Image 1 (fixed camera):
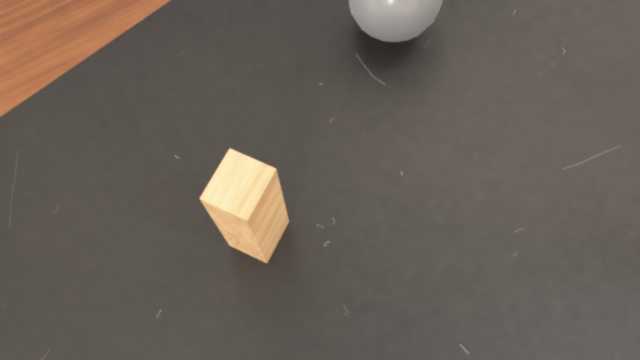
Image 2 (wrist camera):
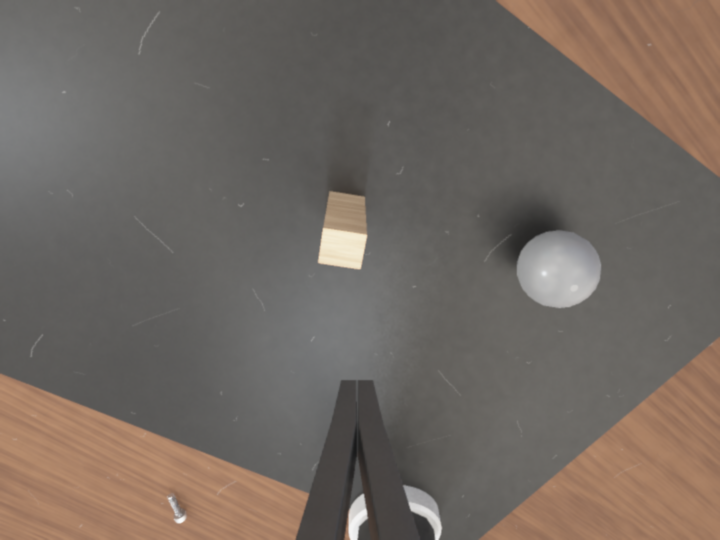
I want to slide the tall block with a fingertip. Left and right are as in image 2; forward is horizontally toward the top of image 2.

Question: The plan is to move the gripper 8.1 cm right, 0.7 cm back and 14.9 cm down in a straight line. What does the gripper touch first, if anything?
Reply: Nothing
